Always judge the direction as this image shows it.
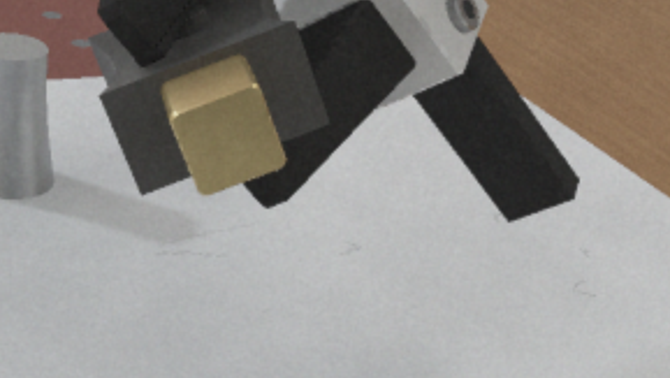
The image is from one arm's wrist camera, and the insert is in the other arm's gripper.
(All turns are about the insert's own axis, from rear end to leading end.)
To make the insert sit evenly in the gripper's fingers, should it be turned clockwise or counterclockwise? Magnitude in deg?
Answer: 19 degrees counterclockwise
